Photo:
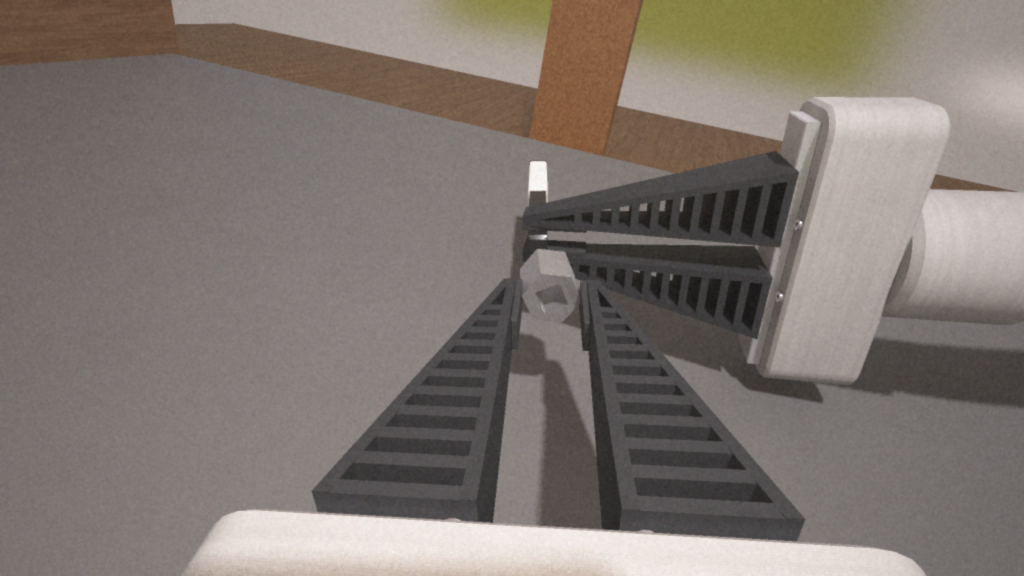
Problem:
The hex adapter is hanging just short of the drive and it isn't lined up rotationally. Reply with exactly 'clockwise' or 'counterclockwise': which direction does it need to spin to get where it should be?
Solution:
clockwise
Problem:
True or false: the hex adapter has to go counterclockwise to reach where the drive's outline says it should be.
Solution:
False.
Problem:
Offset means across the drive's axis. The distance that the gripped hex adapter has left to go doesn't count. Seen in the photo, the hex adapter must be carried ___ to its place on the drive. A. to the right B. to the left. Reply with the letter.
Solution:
B
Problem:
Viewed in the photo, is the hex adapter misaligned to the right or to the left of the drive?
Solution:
Right
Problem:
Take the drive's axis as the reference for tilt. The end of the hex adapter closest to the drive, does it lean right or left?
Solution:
It leans left.
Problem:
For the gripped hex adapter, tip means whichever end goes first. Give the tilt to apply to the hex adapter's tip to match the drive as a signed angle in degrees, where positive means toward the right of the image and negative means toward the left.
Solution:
+3.8°
